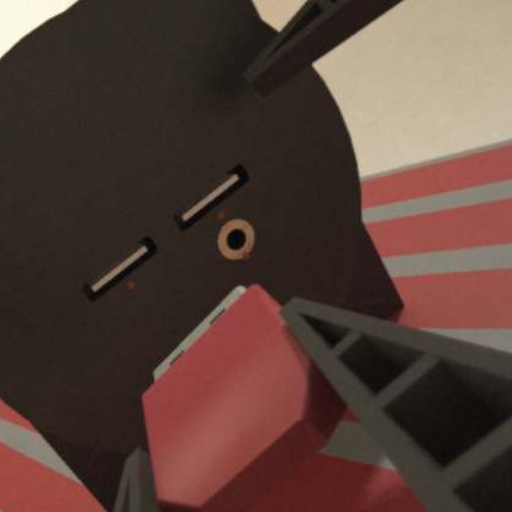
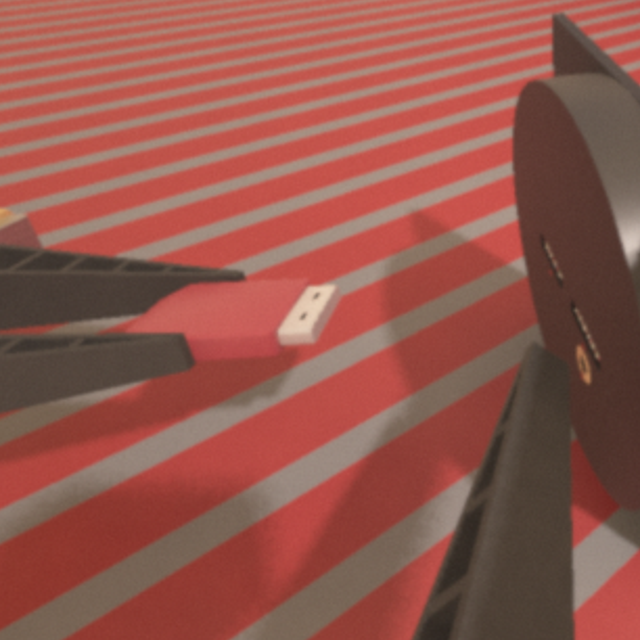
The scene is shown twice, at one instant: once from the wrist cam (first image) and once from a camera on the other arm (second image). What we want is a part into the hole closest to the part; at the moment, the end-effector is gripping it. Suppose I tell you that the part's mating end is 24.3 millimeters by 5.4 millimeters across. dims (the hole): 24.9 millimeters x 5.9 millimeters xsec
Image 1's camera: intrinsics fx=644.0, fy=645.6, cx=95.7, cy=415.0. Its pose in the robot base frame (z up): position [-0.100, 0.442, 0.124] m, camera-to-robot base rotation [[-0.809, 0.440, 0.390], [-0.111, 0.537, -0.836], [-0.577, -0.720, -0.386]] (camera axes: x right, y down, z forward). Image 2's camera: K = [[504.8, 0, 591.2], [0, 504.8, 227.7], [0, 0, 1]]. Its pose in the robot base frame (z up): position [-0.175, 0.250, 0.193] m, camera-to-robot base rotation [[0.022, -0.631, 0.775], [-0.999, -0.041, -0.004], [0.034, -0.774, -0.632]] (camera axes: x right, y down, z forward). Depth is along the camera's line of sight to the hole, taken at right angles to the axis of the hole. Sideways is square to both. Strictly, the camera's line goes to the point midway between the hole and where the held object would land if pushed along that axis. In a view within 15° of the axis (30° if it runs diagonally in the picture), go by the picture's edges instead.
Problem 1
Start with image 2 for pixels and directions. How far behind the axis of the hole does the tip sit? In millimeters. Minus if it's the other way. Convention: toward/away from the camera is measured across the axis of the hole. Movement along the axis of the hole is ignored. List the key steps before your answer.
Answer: Image 2: tip at [327, 312], hole at [550, 259]
Image 1: tip at [203, 338], hole at [120, 269]
Let g be the gap along the axis, d the offset away from image 2's camera, and s the offset downward in image 2
s ≈ 0.9 mm
In image 2 it looks 69.0 mm out along the axis: 0.98 g + 0.2 d = 69.0
In image 1 it looks 4.1 mm across the axis (down is positive): 0.95 d - 0.31 s = 4.1
Solving: g = 69.5 mm, d = 4.6 mm
So: 4.6

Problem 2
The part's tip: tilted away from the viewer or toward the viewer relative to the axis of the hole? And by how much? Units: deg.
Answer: 9° toward

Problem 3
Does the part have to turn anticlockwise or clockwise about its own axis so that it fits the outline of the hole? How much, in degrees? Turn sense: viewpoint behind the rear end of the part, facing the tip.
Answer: 14° clockwise
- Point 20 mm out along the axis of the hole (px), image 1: [137, 278]
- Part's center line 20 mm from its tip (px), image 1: [221, 380]
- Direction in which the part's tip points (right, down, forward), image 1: [0.00, -0.46, 0.89]
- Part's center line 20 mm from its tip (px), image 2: [255, 316]
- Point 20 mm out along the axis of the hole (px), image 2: [491, 272]
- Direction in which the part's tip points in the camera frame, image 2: [0.99, -0.04, 0.13]
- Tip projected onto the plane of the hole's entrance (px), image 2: [548, 262]
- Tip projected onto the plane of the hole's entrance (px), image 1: [120, 285]

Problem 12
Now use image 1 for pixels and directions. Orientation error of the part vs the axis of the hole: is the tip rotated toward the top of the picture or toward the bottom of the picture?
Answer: Up

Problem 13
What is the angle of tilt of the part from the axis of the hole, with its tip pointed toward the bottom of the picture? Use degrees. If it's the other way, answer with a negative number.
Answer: -12
